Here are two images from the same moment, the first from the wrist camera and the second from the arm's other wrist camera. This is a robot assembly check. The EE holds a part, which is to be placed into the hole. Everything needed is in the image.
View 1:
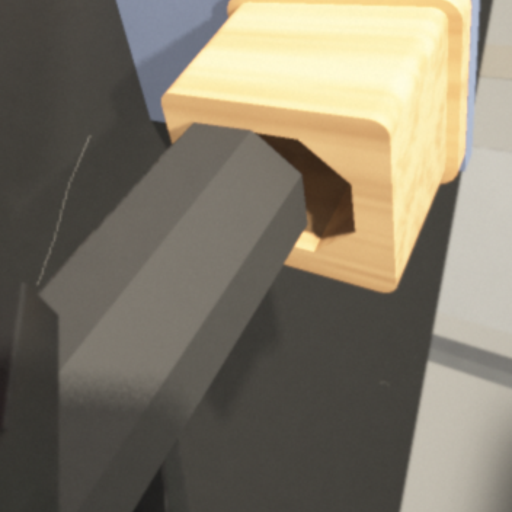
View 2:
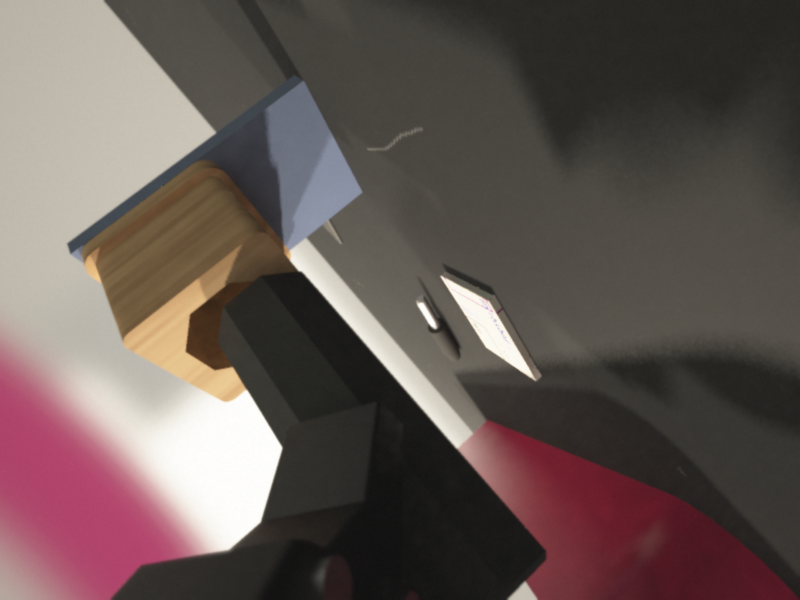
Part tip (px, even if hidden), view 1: [235, 183]
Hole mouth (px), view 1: [275, 192]
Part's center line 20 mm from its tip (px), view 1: [175, 262]
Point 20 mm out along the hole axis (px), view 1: [220, 282]
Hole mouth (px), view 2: [243, 326]
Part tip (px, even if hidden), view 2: [270, 313]
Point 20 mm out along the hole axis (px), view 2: [280, 384]
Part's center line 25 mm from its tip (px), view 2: [326, 389]
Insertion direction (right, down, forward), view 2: [-0.58, -0.56, 0.59]
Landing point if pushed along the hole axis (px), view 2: [268, 311]
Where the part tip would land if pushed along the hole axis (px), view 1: [238, 179]
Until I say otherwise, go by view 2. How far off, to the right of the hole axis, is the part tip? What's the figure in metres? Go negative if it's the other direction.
+0.0065
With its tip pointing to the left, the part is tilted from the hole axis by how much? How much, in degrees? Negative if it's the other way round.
+1
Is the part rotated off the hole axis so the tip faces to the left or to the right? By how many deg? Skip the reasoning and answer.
1° left
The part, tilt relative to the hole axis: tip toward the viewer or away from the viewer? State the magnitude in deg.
4° toward
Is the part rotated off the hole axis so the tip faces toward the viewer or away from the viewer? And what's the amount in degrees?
4° toward
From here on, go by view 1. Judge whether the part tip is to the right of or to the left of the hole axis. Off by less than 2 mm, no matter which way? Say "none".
Left
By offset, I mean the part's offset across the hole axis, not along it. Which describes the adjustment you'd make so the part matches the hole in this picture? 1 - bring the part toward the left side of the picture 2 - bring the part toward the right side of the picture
2
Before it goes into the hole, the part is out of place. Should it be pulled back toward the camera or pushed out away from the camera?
Pulled back
